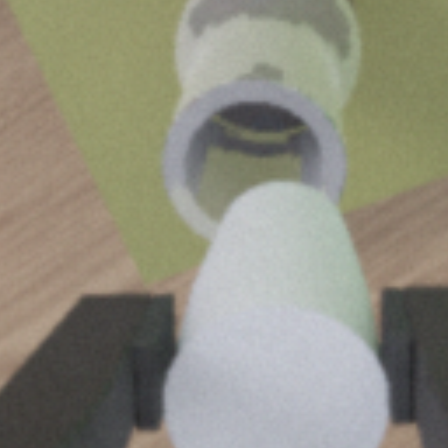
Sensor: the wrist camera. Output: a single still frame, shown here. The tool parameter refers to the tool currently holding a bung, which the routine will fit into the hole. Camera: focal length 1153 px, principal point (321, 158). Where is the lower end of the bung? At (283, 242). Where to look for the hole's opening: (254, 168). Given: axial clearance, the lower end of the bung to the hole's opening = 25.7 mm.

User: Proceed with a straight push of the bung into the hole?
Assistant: No. Move the bung 5.0 mm left and 1.1 mm towards the camera. Then guide it straight in.
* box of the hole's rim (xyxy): [184, 101, 324, 233]
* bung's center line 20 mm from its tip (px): (280, 308)
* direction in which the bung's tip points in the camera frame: [-0.02, -0.33, 0.94]
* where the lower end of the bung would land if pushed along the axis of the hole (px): (285, 177)
